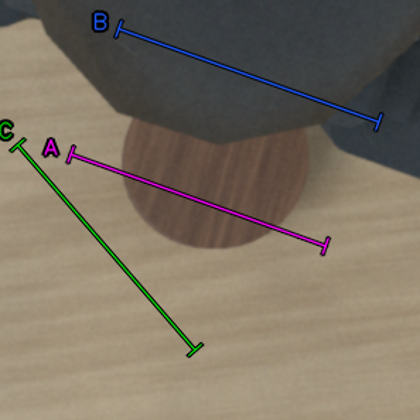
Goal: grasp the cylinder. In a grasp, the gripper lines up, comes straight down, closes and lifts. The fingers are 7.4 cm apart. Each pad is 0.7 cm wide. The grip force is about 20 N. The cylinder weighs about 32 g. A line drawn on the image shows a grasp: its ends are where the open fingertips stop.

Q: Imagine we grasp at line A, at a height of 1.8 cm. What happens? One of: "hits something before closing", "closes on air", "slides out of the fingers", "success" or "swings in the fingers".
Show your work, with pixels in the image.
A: Open fingertips: [70, 154] and [325, 246]
Way in: clear.
The fingers overlap it by 1.0 cm from their tips.
Width at the pads: 4.6 cm
Once gripped, the pads press on it about 20° from head-on.
Weight: about 32 g
Center of mass: [211, 159], 1.2 cm horizontally from the middle of where it's gripped
The pads can hold that.
Answer: success
